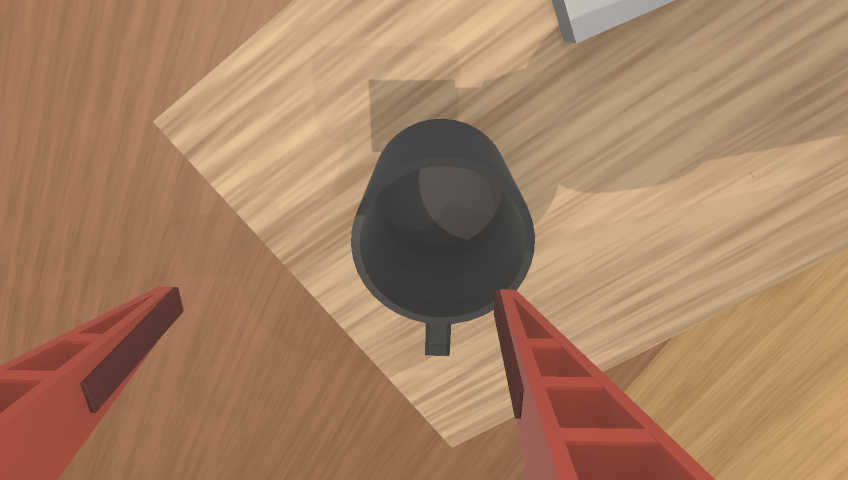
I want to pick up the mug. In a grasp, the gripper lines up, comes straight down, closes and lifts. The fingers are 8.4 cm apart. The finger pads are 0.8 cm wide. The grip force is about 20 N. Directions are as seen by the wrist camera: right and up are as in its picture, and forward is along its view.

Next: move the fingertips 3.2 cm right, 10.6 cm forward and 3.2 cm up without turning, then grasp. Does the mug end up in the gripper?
Yes

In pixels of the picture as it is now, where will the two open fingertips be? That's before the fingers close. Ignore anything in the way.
(355, 206) and (528, 207)

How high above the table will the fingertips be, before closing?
3.5 cm
